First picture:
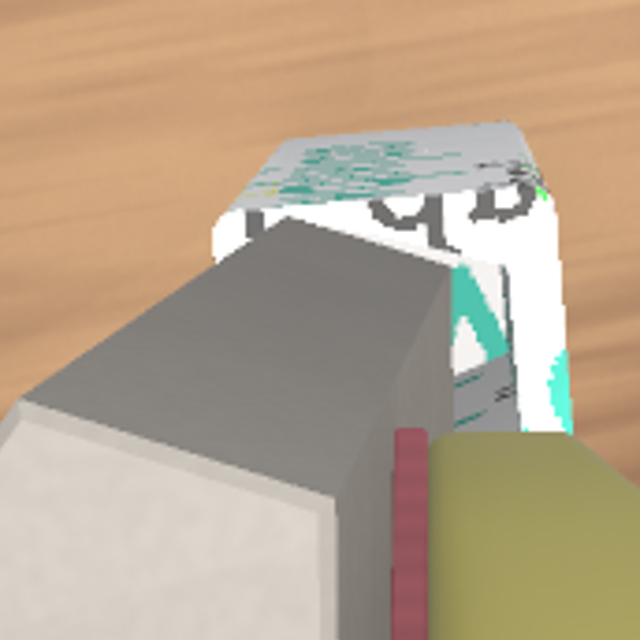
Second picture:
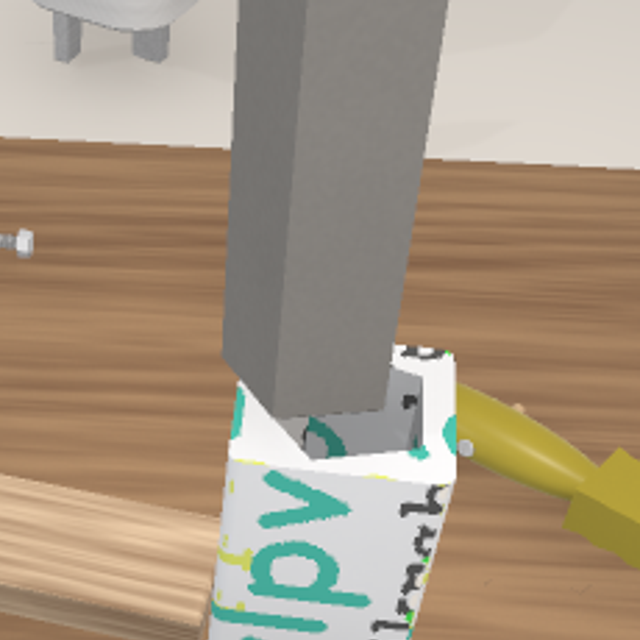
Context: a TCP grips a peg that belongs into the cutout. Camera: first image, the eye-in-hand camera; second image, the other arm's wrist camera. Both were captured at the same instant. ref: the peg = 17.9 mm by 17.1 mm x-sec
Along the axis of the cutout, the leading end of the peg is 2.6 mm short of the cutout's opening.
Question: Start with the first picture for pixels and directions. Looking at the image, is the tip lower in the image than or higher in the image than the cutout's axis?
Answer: higher
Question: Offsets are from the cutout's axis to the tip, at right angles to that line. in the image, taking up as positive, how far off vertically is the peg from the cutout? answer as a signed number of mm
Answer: +1.0 mm
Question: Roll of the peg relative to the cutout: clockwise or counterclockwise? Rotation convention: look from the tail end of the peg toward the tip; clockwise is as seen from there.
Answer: clockwise
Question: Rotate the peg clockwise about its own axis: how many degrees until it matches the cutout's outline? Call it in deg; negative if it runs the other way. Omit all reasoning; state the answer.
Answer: -4
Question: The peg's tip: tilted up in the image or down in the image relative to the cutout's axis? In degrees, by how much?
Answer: 1° down
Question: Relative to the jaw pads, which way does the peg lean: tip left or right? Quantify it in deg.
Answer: 3° right
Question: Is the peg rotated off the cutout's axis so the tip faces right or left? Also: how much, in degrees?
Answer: 3° right
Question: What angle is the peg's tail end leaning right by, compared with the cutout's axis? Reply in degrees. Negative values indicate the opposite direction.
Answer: -3
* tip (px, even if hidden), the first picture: [334, 352]
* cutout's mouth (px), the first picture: [395, 362]
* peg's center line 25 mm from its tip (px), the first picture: [299, 401]
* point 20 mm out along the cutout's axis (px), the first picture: [390, 408]
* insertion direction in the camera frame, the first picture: [-0.01, -0.02, 1.00]
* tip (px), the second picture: [312, 371]
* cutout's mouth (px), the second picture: [345, 403]
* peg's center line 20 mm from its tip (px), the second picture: [332, 192]
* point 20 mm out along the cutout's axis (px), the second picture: [377, 232]
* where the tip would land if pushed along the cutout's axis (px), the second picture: [309, 391]
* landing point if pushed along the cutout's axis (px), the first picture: [336, 347]
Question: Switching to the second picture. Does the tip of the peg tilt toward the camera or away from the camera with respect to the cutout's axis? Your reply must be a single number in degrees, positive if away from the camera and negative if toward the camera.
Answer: -1
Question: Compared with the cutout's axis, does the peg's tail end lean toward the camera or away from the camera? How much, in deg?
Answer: 1° away
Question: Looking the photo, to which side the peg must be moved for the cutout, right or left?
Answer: Right
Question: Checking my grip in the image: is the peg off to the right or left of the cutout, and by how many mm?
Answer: Left, 3.9 mm
